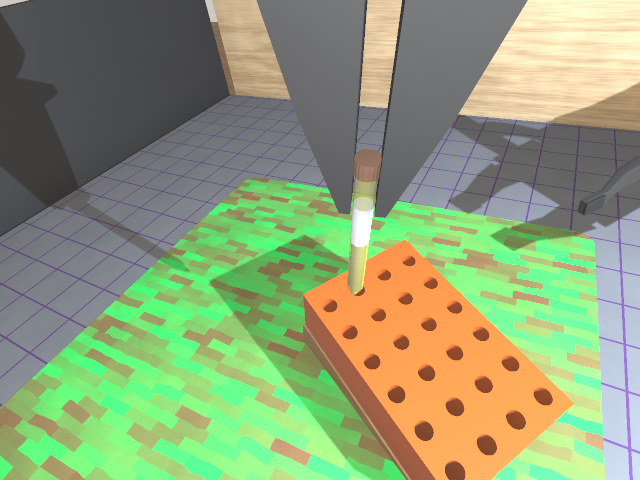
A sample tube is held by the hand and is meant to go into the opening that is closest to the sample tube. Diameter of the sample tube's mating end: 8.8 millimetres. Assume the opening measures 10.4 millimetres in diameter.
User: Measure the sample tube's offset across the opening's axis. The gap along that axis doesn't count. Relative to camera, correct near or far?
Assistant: Near
